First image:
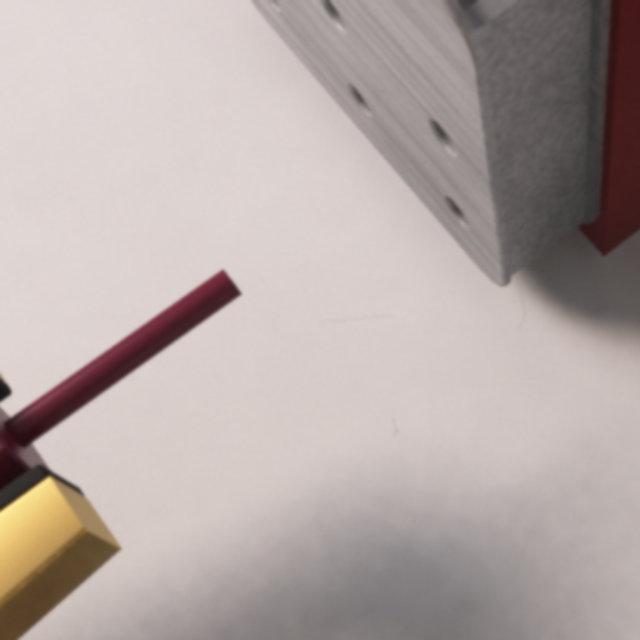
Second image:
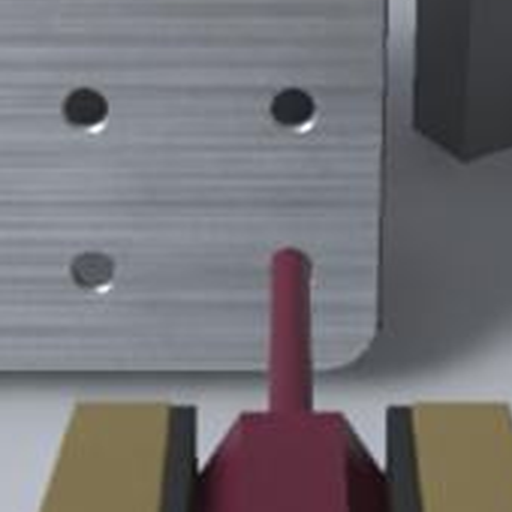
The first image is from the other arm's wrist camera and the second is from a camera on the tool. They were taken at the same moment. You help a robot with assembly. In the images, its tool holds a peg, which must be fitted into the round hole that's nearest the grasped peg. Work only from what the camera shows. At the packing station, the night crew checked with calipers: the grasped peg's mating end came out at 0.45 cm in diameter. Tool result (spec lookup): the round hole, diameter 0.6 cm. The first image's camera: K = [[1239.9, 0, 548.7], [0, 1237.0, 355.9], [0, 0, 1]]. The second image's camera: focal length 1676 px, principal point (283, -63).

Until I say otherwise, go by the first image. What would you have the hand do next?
Move the peg 1 mm down in the image. Then guide it straight in.
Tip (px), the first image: (232, 281)
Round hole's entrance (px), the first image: (442, 137)
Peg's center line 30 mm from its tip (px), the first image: (51, 409)
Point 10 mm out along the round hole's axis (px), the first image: (388, 176)
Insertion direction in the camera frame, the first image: [0.78, -0.60, 0.19]
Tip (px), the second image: (289, 264)
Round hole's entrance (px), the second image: (293, 110)
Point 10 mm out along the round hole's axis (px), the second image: (293, 147)
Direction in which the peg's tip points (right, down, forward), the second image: [0.00, -0.37, 0.93]
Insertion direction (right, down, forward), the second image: [0.00, -0.37, 0.93]
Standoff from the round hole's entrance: 37 mm
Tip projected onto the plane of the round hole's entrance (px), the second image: (288, 110)
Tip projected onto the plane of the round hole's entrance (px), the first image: (440, 135)
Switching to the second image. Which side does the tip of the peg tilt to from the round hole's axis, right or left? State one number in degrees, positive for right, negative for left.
0
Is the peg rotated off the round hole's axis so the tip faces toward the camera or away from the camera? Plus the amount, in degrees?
0 degrees
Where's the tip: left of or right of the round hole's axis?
Left
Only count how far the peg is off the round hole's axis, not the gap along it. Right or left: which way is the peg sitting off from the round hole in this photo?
left
